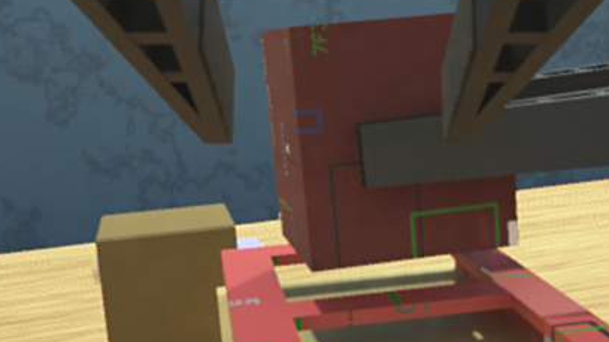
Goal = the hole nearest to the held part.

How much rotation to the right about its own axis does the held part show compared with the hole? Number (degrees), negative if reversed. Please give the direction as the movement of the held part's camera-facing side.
3
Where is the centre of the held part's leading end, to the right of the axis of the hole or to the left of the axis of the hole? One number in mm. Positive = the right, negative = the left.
5.0
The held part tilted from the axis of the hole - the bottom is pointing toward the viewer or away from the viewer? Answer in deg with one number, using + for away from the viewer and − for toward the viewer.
0
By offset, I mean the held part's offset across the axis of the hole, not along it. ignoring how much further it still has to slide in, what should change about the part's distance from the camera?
make it farther
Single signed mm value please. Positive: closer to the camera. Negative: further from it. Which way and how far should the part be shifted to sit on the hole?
-7.1
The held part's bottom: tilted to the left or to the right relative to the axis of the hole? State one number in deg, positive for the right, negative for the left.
1
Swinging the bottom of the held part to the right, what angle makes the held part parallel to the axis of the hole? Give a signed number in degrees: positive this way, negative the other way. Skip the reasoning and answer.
-1
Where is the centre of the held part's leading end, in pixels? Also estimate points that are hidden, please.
(390, 239)
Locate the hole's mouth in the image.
(372, 266)
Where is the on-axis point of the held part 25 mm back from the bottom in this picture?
(383, 139)
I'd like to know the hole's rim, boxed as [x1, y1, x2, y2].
[270, 238, 494, 302]
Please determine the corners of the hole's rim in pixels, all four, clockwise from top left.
(270, 255), (442, 238), (494, 279), (286, 302)
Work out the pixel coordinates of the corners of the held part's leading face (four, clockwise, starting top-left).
(281, 233), (453, 212), (519, 245), (312, 273)
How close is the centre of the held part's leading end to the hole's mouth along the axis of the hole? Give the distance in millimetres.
8.5 mm
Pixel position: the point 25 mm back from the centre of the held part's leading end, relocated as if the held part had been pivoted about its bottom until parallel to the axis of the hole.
(384, 139)
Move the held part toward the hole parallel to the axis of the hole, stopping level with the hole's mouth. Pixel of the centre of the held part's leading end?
(392, 272)
